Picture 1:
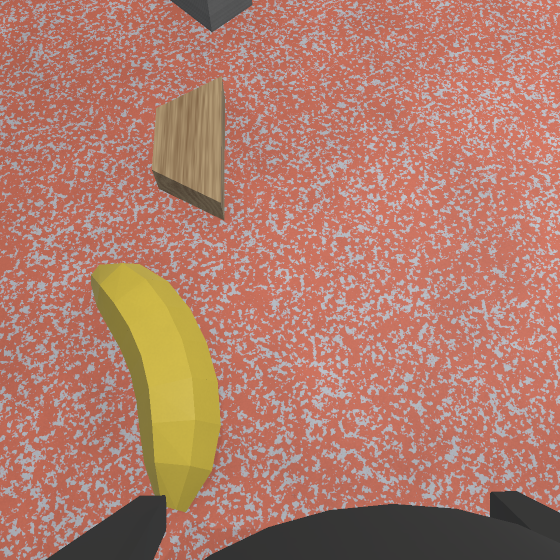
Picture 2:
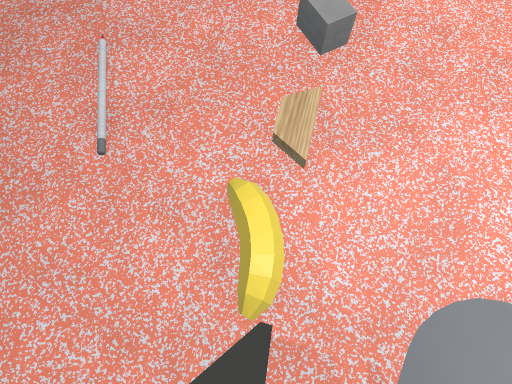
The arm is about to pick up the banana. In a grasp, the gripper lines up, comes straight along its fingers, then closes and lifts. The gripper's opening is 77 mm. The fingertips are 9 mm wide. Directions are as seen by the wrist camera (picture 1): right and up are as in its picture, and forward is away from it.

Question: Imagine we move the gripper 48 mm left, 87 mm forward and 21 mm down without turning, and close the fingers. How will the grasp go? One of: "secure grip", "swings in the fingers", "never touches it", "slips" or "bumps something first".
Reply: secure grip

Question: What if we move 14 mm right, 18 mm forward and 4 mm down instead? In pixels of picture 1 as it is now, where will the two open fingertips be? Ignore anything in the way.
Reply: [233, 497] and [518, 493]

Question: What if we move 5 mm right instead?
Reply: [185, 511] and [509, 507]
